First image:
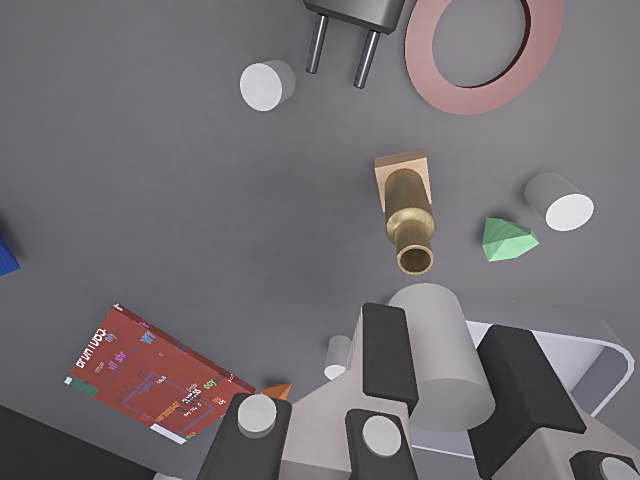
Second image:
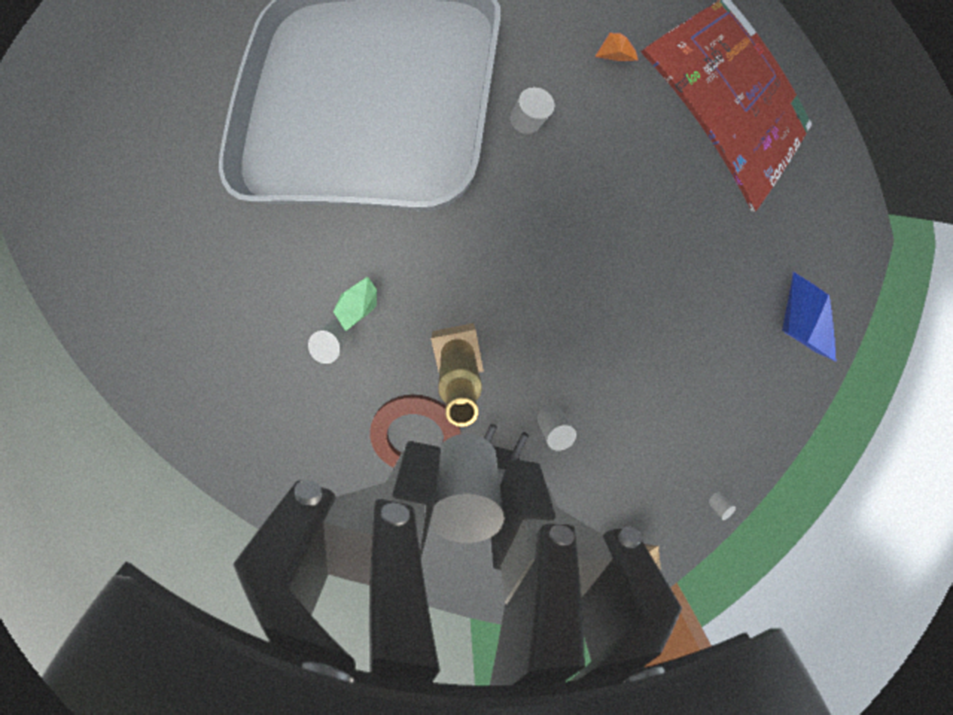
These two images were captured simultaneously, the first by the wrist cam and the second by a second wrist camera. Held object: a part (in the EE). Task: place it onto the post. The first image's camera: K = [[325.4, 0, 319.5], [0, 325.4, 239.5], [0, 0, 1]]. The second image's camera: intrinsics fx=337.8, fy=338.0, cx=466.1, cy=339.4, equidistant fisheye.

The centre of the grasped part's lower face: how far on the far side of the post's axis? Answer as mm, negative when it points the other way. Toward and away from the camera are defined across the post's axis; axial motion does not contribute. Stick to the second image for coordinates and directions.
2
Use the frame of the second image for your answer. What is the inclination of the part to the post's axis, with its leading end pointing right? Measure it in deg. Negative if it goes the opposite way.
3
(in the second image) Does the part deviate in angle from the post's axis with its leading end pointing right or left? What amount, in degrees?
3° right
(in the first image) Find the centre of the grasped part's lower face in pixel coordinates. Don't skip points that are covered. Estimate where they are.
[422, 309]
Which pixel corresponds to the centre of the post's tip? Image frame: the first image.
[415, 260]
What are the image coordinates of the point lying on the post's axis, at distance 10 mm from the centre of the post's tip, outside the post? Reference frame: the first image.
[418, 282]
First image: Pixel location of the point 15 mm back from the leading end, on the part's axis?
[435, 364]
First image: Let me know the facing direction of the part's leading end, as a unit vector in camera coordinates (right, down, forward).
[0.11, -0.53, 0.84]
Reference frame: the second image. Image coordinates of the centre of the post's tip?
[461, 412]
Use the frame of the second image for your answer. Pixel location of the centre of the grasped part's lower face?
[466, 457]
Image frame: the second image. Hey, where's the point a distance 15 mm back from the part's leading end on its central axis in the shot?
[466, 494]
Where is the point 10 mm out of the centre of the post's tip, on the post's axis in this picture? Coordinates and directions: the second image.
[463, 428]
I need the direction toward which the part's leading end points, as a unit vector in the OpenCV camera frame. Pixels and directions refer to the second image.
[0.00, -0.28, 0.96]
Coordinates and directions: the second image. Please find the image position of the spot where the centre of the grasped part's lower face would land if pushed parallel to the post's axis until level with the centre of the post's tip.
[463, 417]
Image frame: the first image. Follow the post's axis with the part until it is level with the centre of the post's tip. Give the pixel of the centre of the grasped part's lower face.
[414, 255]
